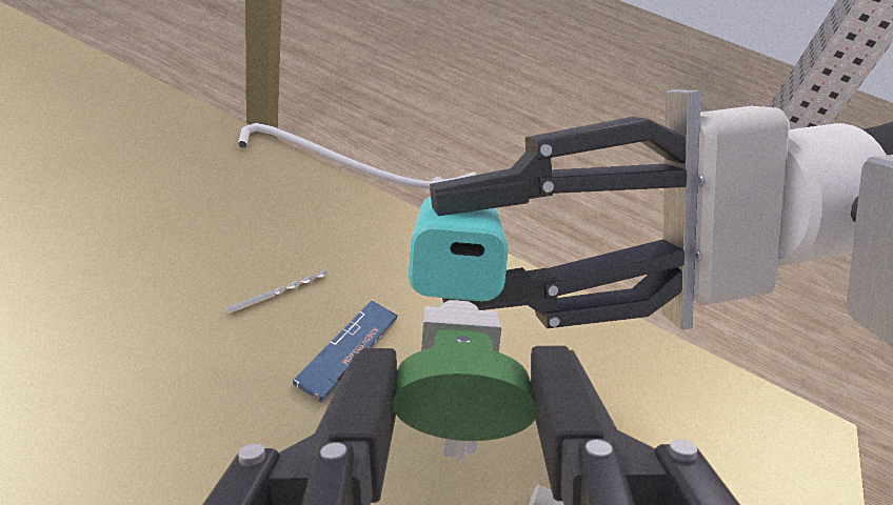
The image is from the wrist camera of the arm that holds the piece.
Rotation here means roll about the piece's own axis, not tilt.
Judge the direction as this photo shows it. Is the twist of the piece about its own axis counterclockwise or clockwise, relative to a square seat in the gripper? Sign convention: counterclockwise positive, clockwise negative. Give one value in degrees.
-6.0

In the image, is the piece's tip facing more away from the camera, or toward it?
Away
